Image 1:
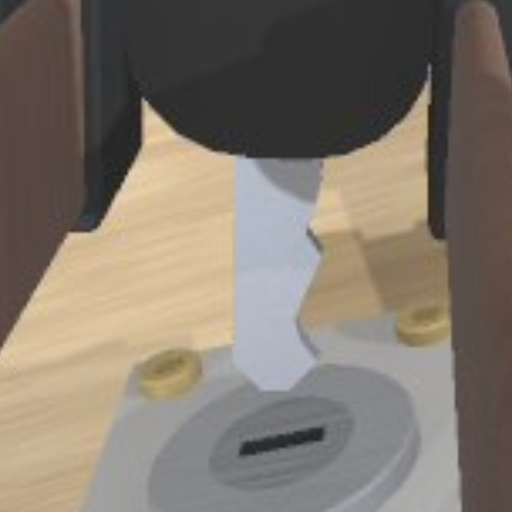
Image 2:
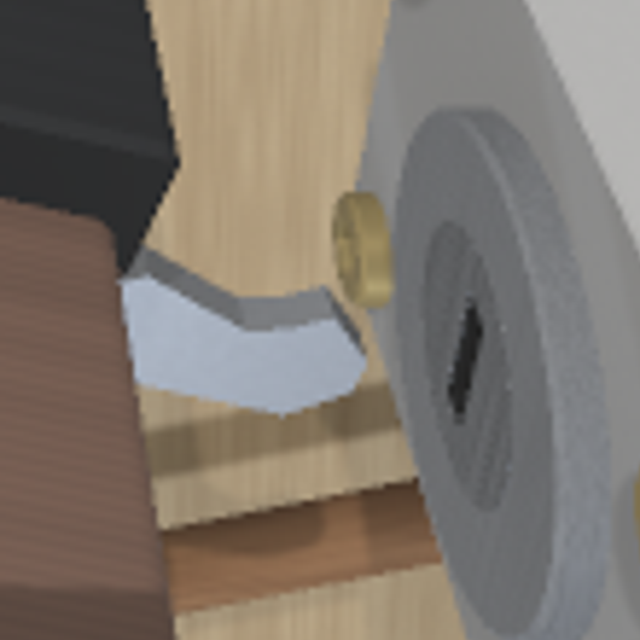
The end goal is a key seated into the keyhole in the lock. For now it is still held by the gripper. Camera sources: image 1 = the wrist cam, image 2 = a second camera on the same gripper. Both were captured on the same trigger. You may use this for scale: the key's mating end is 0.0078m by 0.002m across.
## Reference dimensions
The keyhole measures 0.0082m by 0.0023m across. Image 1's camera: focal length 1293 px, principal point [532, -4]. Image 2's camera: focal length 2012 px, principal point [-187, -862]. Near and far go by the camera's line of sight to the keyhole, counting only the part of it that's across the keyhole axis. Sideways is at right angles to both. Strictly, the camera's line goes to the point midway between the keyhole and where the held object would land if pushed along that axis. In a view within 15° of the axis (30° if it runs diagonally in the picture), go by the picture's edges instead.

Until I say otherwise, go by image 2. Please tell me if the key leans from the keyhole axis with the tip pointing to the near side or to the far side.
far side
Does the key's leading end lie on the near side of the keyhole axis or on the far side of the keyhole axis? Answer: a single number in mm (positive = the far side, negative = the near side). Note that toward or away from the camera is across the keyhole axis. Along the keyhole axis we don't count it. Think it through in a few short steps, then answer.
Image 2: tip at [355, 360], keyhole at [465, 361]
Image 1: tip at [276, 384], keyhole at [282, 441]
Let g be the gap along the axis, d the offset away from image 2's camera, and s the offset downward in image 2
s ≈ 0.0 mm
In image 2 it looks 5.9 mm out along the axis: 0.95 g + 0.31 d = 5.9
In image 1 it looks 0.8 mm across the axis (right is positive): -0.62 d - 0.78 s = 0.8
Solving: g = 6.6 mm, d = -1.3 mm
Final answer: -1.3
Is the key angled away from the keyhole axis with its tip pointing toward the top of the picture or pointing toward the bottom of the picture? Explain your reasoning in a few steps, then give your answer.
Tip at [355, 360]
10 mm back along its center line: [184, 323]
If it were straight, that would be at [175, 358]
The difference has a component of 34.7 px toward the top of the picture
At about 21.32 px/mm, that's 34.7 / 21.32 = 1.6 mm
Its back end leans asin(1.6 / 10) = 9° that way, so its tip points toward the bottom of the picture
Final answer: down
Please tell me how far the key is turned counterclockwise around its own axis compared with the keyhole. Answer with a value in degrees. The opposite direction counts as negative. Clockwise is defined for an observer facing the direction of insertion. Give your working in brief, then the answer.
Across its tip, its midline runs from [350, 344] to [359, 377]
Matched to the keyhole, that would run from [350, 343] to [359, 377]
So it's rolled about 0°
Final answer: 0
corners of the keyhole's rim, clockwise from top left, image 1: [241, 442], [325, 425], [323, 440], [238, 457]
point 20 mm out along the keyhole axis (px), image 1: [231, 255]
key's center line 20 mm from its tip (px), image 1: [279, 185]
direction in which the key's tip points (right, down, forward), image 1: [-0.07, 0.96, 0.26]
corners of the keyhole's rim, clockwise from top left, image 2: [471, 290], [484, 328], [460, 432], [447, 392]
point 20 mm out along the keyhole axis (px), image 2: [109, 356]
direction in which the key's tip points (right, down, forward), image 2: [0.96, 0.26, 0.10]
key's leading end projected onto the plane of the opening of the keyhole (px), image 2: [473, 362]
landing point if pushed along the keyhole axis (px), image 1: [292, 444]
